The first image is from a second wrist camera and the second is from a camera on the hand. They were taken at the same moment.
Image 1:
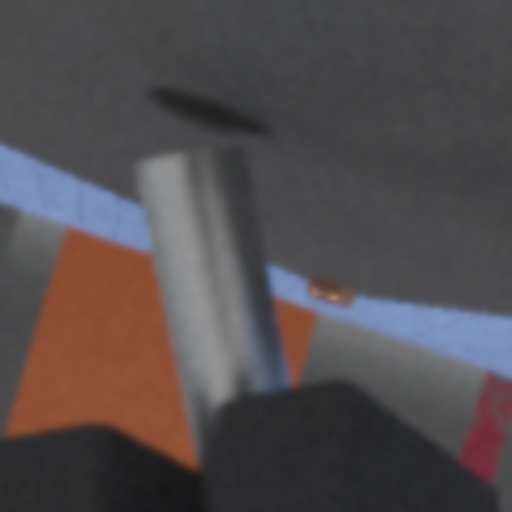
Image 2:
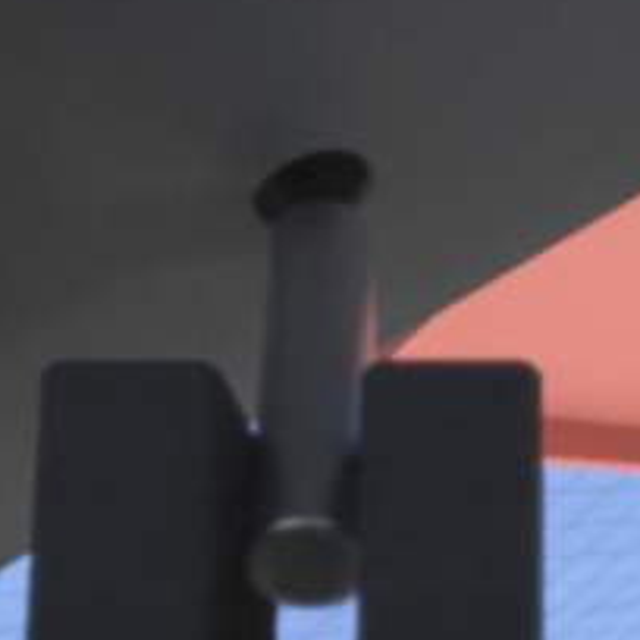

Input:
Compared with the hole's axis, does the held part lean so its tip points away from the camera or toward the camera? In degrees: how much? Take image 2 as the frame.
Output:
27 degrees away

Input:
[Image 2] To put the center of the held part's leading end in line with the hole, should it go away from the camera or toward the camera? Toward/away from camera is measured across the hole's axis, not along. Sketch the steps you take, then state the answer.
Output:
Image 2: tip at [323, 245], hole at [313, 193]
Image 1: tip at [189, 154], hole at [210, 116]
Let g be the gap along the axis, d the offset away from image 2's camera, and s the offset to the right in image 2
s ≈ -0.7 mm
In image 2 it looks 3.5 mm out along the axis: 0.84 g + 0.55 d = 3.5
In image 1 it looks 2.7 mm out along the axis: 0.98 g - 0.15 d + 0.14 s = 2.7
Solving: g = 3.1 mm, d = 1.6 mm
=> Toward

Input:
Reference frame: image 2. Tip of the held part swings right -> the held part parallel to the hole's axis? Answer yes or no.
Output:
No
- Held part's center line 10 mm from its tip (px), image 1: [220, 308]
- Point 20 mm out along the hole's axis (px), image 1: [124, 407]
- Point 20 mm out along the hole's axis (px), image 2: [416, 435]
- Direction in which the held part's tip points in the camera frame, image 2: [-0.07, -0.72, 0.69]
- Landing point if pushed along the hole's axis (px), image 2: [308, 209]
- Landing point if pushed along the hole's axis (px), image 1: [203, 108]

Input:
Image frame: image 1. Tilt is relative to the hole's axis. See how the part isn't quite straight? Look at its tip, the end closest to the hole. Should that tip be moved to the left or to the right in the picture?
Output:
Right
